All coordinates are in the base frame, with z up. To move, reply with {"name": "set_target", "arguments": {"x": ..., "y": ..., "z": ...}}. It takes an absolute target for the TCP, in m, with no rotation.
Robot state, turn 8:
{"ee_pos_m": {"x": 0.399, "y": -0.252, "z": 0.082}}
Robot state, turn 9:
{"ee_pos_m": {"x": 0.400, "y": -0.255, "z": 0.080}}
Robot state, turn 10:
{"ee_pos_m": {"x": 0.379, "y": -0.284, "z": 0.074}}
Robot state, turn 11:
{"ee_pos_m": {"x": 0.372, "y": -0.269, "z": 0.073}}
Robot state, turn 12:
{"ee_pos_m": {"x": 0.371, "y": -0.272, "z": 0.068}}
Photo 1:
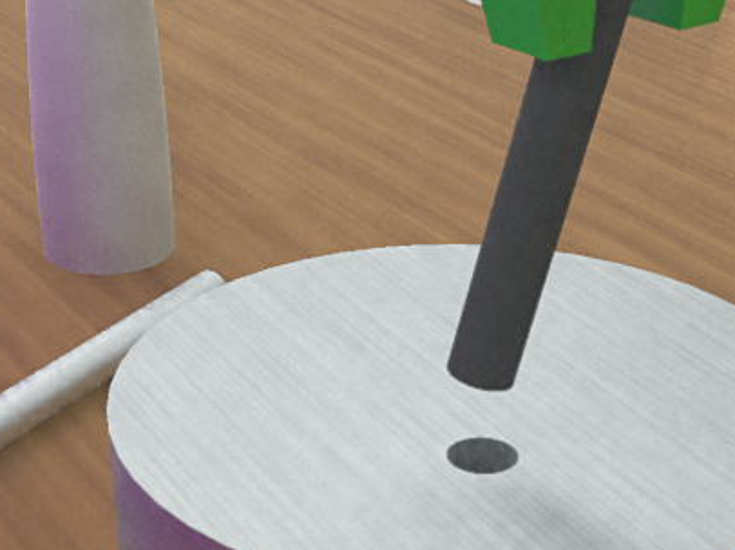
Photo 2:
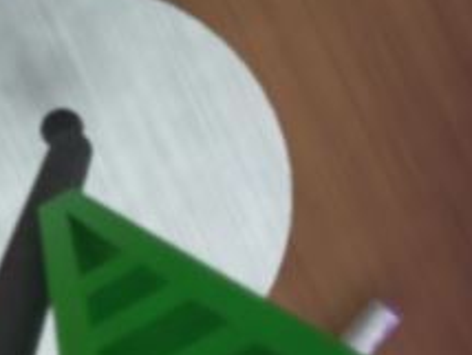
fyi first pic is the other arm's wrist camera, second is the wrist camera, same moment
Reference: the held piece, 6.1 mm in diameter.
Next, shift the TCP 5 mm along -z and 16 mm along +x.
{"name": "set_target", "arguments": {"x": 0.387, "y": -0.272, "z": 0.063}}
